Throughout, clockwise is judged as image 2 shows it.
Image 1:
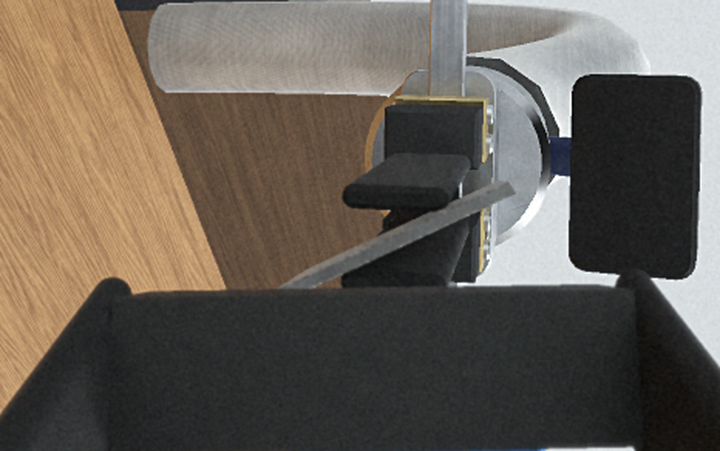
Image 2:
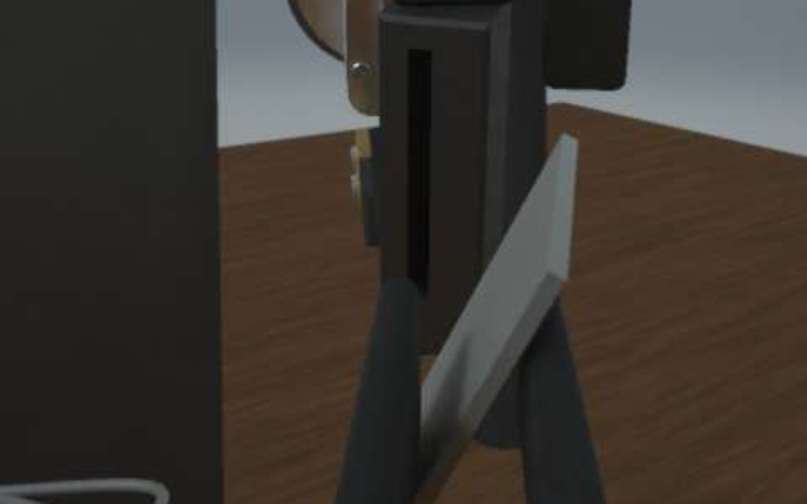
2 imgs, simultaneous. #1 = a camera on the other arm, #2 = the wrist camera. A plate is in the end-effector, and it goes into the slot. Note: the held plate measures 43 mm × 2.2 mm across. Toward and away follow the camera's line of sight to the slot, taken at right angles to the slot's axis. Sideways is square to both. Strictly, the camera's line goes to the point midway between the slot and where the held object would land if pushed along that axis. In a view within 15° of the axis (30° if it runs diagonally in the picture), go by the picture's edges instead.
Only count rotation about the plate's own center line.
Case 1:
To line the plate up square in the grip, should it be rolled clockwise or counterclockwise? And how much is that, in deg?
Counterclockwise, 26 degrees
